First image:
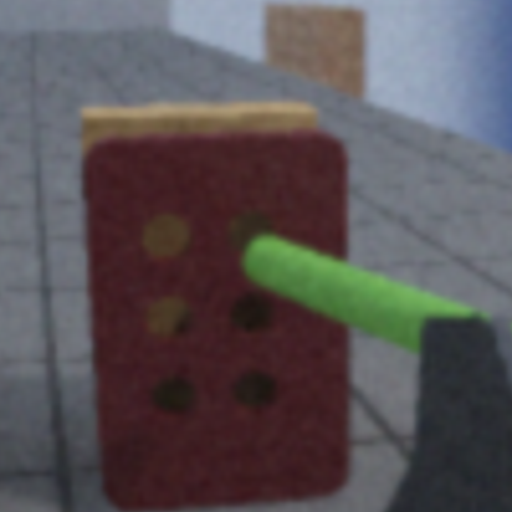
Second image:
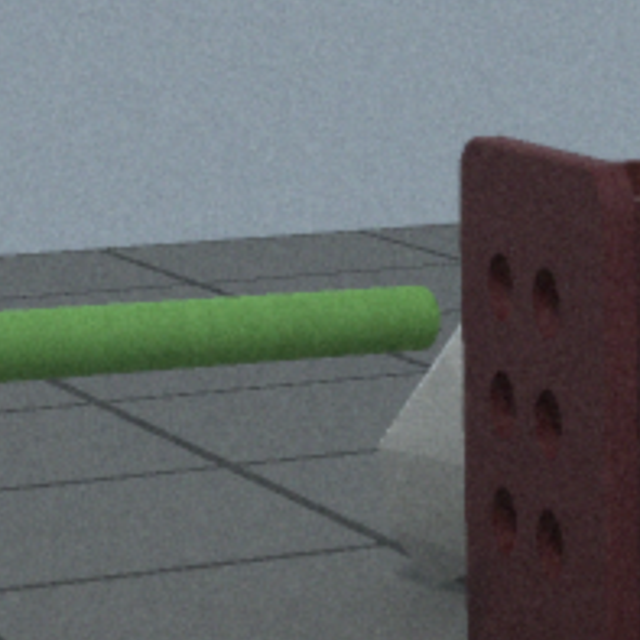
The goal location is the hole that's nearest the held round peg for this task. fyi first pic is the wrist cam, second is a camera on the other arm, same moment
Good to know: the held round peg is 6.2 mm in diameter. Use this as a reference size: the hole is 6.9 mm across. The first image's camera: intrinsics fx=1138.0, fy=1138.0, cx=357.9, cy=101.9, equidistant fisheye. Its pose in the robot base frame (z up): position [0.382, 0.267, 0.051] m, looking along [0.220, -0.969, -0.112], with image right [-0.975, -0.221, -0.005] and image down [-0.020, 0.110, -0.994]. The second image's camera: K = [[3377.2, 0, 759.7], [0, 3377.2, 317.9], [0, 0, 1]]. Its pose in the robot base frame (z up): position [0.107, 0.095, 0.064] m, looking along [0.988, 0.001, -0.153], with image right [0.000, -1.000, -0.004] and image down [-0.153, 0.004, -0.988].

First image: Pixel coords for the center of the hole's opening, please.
(251, 234)

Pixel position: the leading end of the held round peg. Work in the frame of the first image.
(264, 260)

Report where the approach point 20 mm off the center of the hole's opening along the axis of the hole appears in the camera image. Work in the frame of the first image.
(273, 270)

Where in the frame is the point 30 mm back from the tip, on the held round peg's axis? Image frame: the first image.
(378, 306)

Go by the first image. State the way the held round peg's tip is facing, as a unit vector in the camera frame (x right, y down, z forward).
[-0.48, -0.05, 0.87]

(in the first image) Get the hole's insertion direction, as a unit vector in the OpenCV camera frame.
[-0.23, -0.11, 0.97]

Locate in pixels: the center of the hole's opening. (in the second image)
(546, 302)

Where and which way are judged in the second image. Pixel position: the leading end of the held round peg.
(423, 317)

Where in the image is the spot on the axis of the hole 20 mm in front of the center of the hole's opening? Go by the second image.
(351, 317)

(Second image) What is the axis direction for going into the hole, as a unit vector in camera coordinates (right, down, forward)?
[0.90, -0.07, 0.43]

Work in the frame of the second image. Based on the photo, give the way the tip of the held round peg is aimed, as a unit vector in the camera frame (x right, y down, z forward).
[0.75, -0.06, 0.66]

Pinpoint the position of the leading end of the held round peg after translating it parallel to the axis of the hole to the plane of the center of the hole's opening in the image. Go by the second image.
(546, 308)

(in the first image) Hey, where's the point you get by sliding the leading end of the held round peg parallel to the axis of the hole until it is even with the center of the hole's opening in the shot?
(251, 238)

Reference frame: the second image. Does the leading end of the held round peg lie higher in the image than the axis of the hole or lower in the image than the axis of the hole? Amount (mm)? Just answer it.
Lower, 0.5 mm

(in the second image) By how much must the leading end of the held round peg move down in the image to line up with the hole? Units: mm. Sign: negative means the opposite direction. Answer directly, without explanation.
-0.5

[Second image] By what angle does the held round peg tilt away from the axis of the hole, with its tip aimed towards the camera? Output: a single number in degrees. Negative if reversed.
-15.9

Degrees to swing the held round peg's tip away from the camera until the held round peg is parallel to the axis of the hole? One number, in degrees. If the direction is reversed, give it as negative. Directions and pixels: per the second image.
-15.9
